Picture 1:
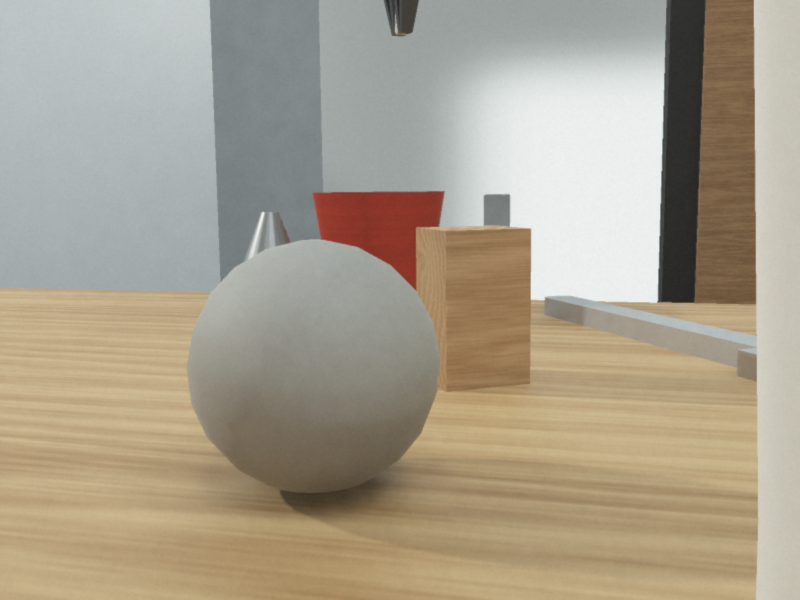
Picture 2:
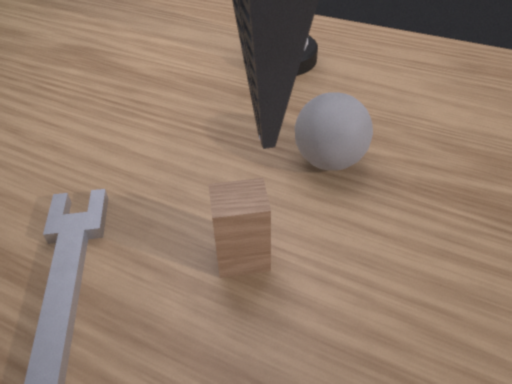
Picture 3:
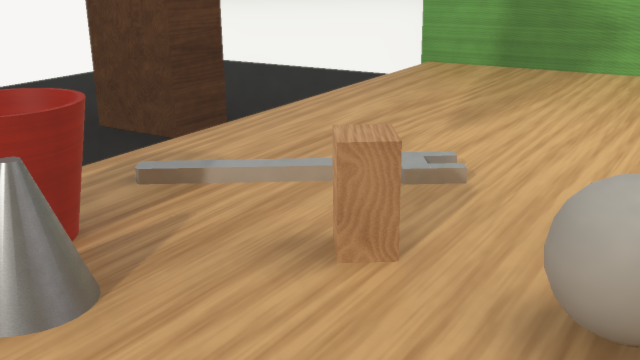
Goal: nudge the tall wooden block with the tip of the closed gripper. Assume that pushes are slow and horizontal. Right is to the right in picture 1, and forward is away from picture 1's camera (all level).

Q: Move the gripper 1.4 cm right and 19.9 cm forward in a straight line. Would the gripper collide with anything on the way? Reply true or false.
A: false
